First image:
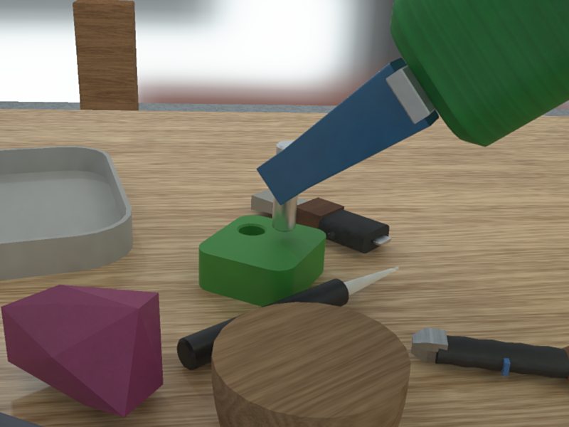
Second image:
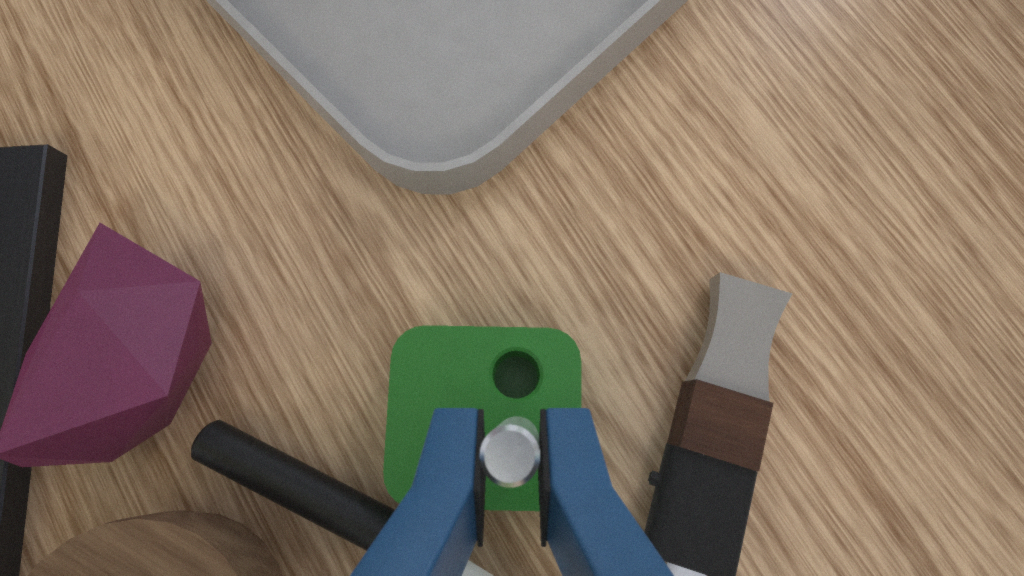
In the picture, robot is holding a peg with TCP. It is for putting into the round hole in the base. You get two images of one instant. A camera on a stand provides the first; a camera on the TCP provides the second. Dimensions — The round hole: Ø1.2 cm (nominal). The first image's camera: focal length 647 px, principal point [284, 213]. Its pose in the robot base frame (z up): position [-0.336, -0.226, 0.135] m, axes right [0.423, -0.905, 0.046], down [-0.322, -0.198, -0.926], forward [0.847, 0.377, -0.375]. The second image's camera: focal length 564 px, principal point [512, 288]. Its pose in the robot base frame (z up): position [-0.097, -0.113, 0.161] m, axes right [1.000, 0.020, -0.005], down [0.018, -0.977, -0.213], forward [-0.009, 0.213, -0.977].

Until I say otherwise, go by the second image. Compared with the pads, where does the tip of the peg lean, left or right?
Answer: right
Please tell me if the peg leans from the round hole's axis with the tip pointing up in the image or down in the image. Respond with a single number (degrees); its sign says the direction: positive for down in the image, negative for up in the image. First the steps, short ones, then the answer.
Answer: Tip at [517, 438]
30 mm back along its center line: [511, 451]
If it were straight, that would be at [517, 446]
The difference has a component of 4.8 px down in the image
At about 5.59 px/mm, that's 4.8 / 5.59 = 0.9 mm
Its tail end leans asin(0.9 / 30) = 2° that way, so its tip points up in the image
So: -2
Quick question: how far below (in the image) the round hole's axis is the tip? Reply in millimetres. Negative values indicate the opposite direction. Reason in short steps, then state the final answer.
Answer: Tip at [517, 438], round hole at [516, 374]
Gap along the axis ≈ 4.2 mm
Pushed straight in, it lands at [516, 437]
Its miss has a component of 63.7 px down in the image
Scale that way ≈ 4.12 px/mm
Offset = 63.7 / 4.12 = 15.5 mm
So: 15.5
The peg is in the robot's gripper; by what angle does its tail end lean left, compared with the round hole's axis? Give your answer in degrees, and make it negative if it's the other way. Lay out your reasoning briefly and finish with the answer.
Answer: Tip at [517, 438]
30 mm back along its center line: [511, 451]
If it were straight, that would be at [517, 446]
The difference has a component of 5.9 px left
At about 5.38 px/mm, that's 5.9 / 5.38 = 1.1 mm
Its tail end leans asin(1.1 / 30) = 2° that way, so its tip points right
So: 2
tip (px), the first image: [283, 227]
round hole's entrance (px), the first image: [251, 229]
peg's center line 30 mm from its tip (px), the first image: [287, 163]
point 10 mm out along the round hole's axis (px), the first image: [252, 208]
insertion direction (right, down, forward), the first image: [-0.05, 0.93, 0.38]
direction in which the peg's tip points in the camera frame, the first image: [-0.06, 0.91, 0.42]
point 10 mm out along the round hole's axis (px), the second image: [516, 371]
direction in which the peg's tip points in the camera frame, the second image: [0.04, 0.18, 0.98]
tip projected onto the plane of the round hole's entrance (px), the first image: [283, 236]
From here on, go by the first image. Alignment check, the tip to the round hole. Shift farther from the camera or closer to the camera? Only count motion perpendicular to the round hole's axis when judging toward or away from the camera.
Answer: farther
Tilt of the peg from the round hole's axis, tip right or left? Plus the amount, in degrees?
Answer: left, 1°
